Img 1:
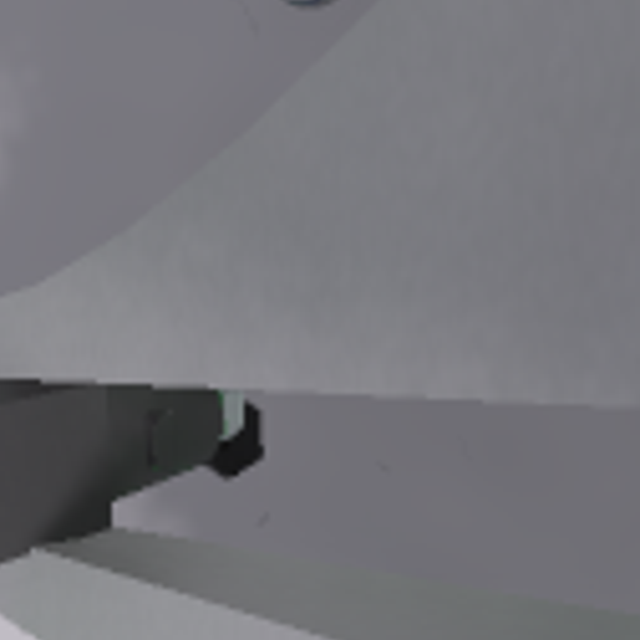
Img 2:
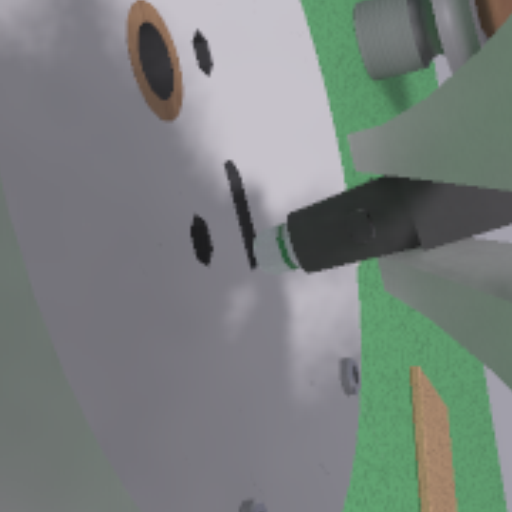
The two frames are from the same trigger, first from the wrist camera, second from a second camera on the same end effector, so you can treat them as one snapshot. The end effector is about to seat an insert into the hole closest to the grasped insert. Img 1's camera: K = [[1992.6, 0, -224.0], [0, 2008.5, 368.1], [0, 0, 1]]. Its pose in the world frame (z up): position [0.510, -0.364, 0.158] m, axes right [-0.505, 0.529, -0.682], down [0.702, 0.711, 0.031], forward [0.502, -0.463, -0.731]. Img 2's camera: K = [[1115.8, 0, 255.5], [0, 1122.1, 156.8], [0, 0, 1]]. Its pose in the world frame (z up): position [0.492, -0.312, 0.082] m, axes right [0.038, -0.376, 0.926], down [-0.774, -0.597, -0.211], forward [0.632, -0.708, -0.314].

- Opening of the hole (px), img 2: [201, 240]
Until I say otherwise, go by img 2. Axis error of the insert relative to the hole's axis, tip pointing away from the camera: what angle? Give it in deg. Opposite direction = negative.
-1.8
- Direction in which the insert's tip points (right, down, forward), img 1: [0.71, -0.13, 0.69]
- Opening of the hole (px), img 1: [226, 434]
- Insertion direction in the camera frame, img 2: [-0.93, 0.21, 0.31]
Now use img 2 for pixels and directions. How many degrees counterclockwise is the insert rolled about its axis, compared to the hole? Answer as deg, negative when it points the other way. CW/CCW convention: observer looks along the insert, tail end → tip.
-3.6
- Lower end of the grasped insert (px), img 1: [220, 405]
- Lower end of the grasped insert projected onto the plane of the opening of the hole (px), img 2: [194, 268]
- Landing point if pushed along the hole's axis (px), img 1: [281, 400]
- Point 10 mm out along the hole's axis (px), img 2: [280, 224]
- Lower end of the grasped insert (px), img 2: [259, 255]
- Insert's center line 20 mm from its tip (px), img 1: [36, 453]
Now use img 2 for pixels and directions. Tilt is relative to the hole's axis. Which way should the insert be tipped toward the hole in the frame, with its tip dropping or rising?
rising
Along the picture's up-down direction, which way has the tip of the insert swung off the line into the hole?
Downward
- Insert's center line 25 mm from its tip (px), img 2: [472, 188]
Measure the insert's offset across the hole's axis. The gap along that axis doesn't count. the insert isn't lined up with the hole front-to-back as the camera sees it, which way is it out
forward, toward the camera
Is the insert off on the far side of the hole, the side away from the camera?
No
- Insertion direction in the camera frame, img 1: [0.68, -0.03, 0.73]
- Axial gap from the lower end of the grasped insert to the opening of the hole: 8 mm
